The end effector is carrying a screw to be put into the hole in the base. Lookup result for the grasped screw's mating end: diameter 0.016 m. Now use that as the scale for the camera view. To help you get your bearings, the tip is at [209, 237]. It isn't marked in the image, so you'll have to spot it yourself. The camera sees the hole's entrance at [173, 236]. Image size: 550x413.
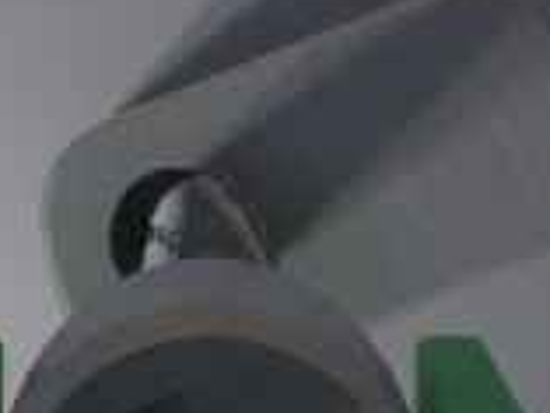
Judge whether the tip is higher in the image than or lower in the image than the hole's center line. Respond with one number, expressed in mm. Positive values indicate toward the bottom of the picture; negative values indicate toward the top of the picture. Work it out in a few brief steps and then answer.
Tip at [209, 237], hole at [173, 236]
Gap along the axis ≈ 2.2 mm
Pushed straight in, it lands at [209, 235]
Its miss has a component of 1.0 px toward the top of the picture
Scale that way ≈ 8.32 px/mm
Offset = 1.0 / 8.32 = 0.1 mm
So: -0.1
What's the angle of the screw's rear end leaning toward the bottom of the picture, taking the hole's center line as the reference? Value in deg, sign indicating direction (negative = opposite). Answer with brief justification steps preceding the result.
Tip at [209, 237]
50 mm back along its center line: [209, 344]
If it were straight, that would be at [211, 294]
The difference has a component of 50.3 px toward the bottom of the picture
At about 11.53 px/mm, that's 50.3 / 11.53 = 4.4 mm
Its rear end leans asin(4.4 / 50) = 5° that way, so its tip points toward the top of the picture
So: 5
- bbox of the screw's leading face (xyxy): [154, 178, 265, 298]
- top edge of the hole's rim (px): [174, 167]
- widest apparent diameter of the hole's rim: 141 px
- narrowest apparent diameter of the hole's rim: 128 px
